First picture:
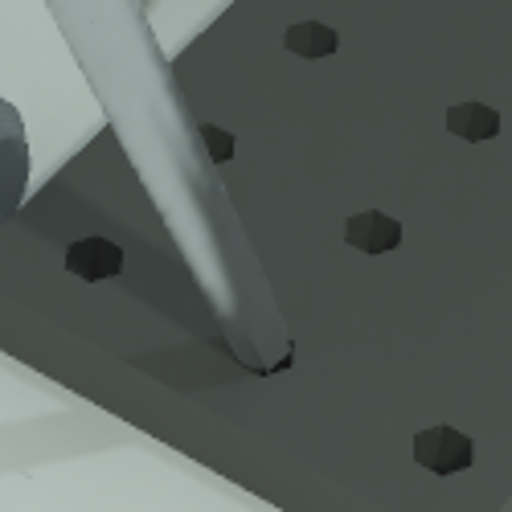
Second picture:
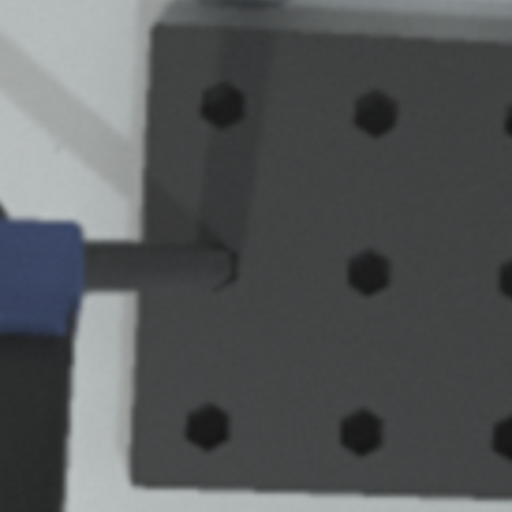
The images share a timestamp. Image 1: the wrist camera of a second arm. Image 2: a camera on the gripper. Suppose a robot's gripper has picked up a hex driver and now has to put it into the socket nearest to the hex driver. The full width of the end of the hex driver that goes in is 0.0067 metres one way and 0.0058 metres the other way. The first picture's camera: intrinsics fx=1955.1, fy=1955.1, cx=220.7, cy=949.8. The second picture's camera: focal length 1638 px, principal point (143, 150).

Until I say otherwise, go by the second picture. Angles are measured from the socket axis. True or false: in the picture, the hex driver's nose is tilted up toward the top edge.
False
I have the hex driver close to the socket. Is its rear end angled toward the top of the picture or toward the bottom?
Top
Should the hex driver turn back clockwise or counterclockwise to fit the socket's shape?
clockwise
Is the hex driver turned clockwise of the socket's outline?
No.
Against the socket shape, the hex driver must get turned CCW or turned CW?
CW
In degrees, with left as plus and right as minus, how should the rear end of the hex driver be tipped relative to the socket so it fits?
-25°
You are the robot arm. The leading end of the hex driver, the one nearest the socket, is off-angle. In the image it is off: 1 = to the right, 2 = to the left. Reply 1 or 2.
1
